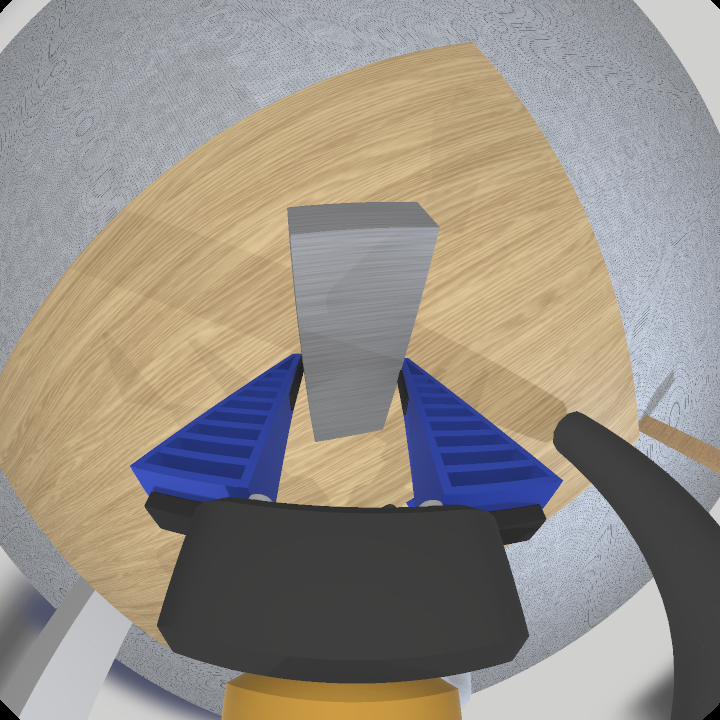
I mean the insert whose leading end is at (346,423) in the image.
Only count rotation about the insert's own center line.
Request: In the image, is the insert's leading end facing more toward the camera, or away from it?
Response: Away
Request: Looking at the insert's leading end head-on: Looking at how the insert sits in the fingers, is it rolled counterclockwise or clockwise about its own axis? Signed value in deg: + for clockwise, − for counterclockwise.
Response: 14
